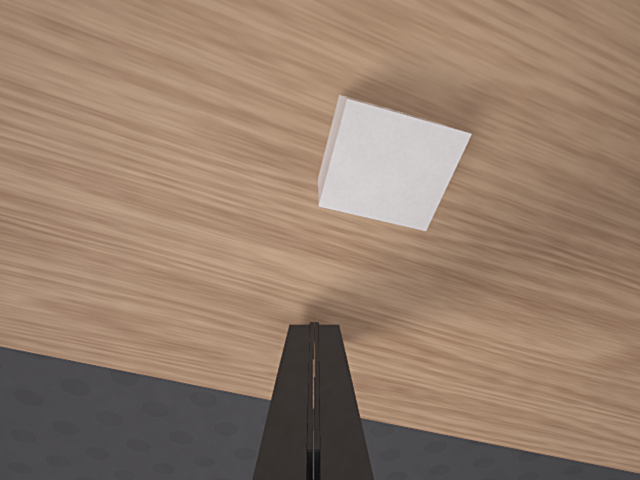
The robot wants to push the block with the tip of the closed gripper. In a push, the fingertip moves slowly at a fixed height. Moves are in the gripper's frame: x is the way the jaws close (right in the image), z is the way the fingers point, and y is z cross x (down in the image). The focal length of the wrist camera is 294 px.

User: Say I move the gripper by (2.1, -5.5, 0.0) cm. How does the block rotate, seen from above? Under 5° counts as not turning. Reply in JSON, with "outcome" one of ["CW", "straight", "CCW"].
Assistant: {"outcome": "CCW"}

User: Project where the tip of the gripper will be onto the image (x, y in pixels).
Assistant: (399, 179)

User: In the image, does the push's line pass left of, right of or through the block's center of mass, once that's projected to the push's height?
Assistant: Right of it

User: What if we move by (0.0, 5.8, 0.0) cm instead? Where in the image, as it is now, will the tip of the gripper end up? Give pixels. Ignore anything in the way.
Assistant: (313, 437)

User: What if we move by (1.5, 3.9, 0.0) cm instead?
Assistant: (352, 410)

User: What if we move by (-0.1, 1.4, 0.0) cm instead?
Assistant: (311, 369)
